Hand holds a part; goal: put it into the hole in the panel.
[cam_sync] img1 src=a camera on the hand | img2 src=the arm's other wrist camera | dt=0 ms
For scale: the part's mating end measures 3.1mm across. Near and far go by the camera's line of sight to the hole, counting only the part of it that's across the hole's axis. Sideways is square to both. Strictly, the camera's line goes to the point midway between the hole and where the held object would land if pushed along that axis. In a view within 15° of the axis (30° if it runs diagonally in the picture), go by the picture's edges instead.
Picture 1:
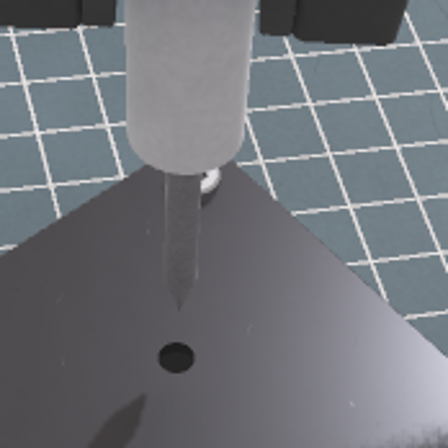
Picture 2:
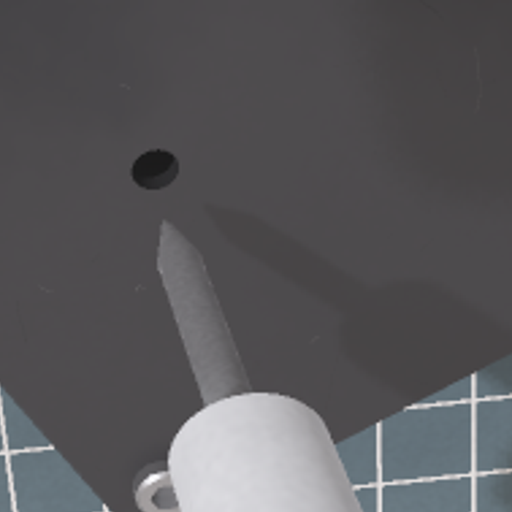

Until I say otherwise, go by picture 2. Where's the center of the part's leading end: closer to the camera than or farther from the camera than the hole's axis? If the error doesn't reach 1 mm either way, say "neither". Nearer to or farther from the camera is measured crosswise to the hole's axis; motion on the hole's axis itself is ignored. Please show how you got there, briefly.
Picture 2: tip at (165, 222), hole at (155, 169)
Picture 1: tip at (178, 308), hole at (176, 357)
Let g be the gap along the axis, d the offset away from picture 2's camera, and s the offset to the right in picture 2
s ≈ -0.7 mm
In picture 2 it looks 3.8 mm out along the axis: 0.58 g + 0.81 d = 3.8
In picture 1 it looks 4.7 mm out along the axis: 0.57 g - 0.4 d - 0.72 s = 4.7
Solving: g = 7.1 mm, d = -0.4 mm
=> neither
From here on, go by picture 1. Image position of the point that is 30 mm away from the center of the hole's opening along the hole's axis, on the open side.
(187, 144)
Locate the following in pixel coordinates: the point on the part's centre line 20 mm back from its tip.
(184, 160)
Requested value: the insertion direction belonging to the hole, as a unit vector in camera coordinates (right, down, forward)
[-0.02, 0.45, 0.89]
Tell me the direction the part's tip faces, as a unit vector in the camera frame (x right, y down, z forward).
[-0.01, 0.46, 0.89]
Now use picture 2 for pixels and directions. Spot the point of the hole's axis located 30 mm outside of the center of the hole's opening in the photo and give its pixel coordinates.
(263, 447)
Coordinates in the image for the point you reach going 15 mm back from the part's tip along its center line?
(214, 359)
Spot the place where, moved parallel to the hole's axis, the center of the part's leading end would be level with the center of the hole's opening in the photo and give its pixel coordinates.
(145, 169)
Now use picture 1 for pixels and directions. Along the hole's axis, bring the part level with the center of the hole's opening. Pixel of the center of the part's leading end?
(176, 351)
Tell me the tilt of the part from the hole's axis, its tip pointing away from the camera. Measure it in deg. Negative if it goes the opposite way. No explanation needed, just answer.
-1
